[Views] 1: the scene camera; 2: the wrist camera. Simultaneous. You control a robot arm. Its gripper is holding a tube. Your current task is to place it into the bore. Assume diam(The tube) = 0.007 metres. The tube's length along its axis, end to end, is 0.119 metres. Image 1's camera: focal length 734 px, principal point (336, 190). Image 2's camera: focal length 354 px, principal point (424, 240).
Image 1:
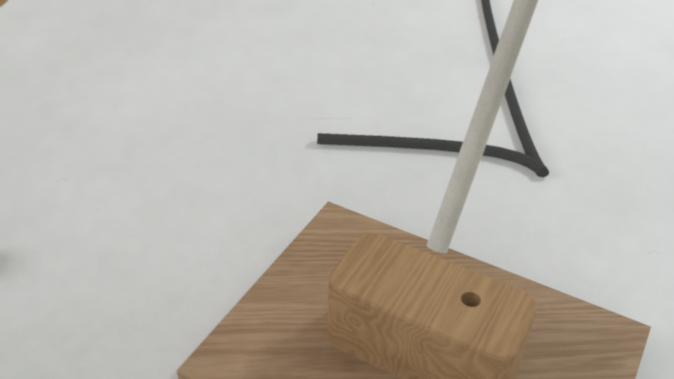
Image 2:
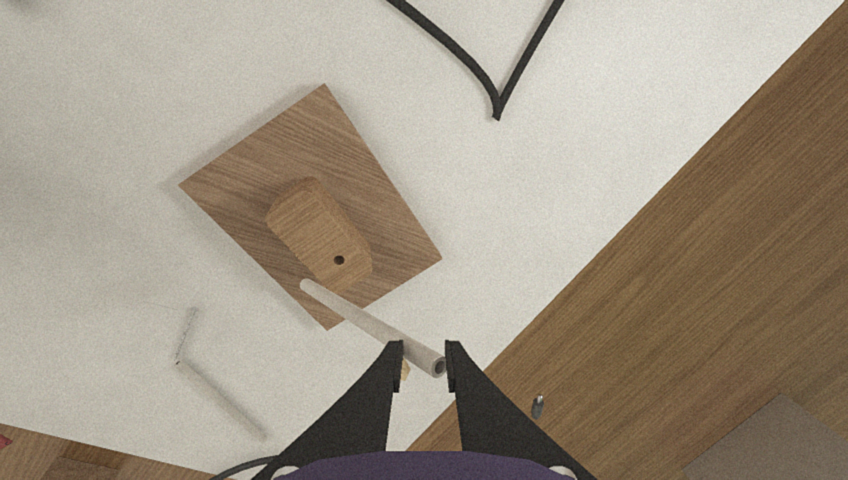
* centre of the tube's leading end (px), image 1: (436, 248)
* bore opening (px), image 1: (470, 299)
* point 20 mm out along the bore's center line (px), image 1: (479, 260)
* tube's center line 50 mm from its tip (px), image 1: (489, 101)
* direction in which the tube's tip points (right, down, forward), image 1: [-0.30, 0.93, 0.22]
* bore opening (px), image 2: (339, 260)
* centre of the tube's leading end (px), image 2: (306, 284)
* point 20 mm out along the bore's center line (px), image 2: (338, 275)
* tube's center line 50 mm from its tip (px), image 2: (343, 307)
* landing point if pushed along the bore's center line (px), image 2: (311, 258)
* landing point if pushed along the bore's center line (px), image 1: (427, 311)

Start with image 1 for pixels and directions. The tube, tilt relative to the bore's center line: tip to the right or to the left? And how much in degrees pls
left, 10°

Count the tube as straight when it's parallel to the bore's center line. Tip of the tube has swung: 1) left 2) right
1

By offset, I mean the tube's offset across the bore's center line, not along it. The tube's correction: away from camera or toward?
Away from the camera.

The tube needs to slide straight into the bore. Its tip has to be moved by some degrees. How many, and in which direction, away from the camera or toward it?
30 degrees, away from the camera.

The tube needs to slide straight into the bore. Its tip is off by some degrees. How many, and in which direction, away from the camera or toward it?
30 degrees, toward the camera.
